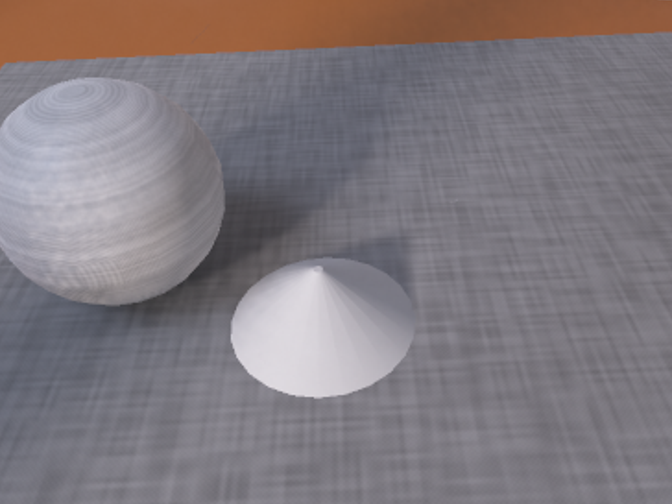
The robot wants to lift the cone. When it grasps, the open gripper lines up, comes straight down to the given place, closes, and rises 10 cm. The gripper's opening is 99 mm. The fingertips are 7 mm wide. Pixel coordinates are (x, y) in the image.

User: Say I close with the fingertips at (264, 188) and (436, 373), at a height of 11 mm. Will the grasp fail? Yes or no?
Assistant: Yes
